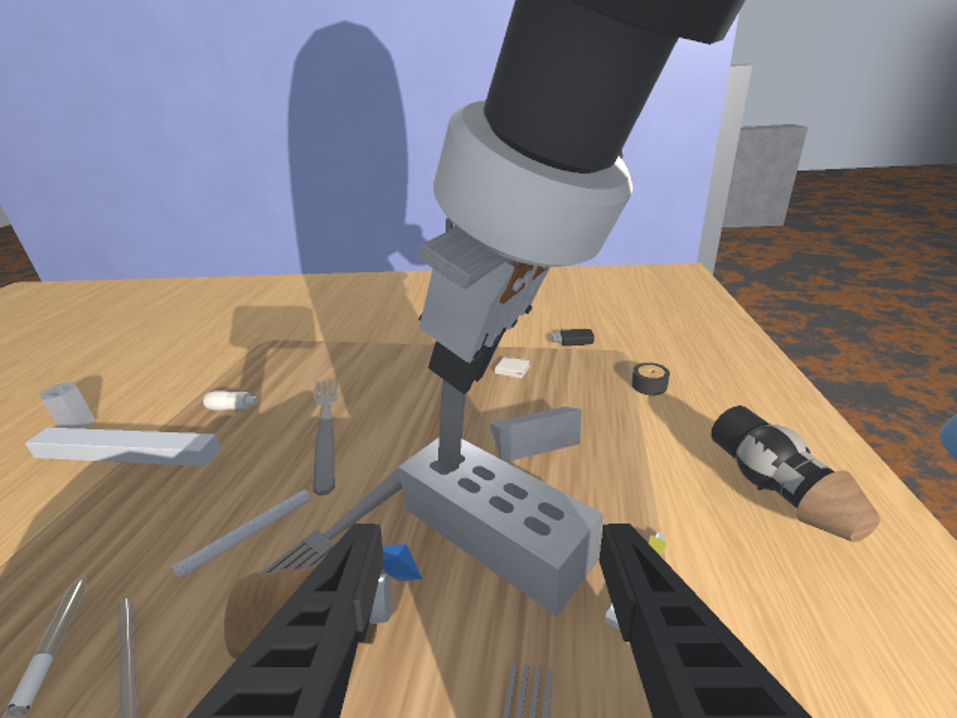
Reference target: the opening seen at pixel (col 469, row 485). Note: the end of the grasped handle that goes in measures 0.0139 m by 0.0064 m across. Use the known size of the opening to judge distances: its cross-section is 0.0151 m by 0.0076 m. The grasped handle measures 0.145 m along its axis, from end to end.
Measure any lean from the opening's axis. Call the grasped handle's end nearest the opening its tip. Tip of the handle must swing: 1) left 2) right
2

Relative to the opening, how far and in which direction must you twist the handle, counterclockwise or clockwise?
Twist it 9° clockwise.

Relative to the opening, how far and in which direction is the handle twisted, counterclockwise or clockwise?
It's twisted 9° counterclockwise.

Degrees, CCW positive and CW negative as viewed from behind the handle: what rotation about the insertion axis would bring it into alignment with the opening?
-9°

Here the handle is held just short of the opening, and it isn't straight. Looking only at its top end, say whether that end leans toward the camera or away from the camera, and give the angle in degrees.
Toward the camera, 3°

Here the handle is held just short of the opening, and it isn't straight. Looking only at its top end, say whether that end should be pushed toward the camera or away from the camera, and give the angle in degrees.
Away from the camera, 3°

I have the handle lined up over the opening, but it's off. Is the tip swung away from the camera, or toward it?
Away from the camera.

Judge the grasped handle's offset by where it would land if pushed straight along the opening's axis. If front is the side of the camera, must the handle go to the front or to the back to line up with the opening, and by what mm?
To the front, 14.1 mm.

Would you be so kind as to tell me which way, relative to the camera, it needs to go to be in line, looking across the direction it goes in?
Toward the camera

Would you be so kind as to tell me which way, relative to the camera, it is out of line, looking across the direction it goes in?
Away from the camera

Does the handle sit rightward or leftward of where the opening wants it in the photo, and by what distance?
Leftward, 11.0 mm

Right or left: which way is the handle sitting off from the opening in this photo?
left
